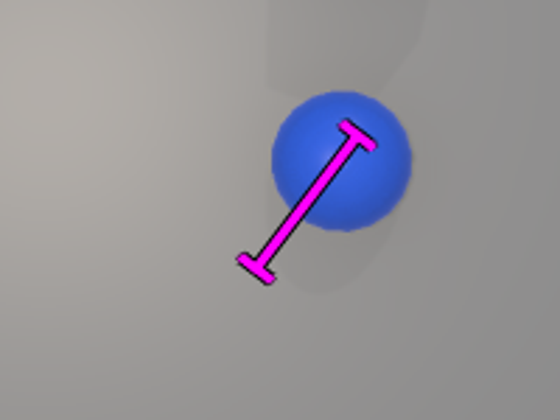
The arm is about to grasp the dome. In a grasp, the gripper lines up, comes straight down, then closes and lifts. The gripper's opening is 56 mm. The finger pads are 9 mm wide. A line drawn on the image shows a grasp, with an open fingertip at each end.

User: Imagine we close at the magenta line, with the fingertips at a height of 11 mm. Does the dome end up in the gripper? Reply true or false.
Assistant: false
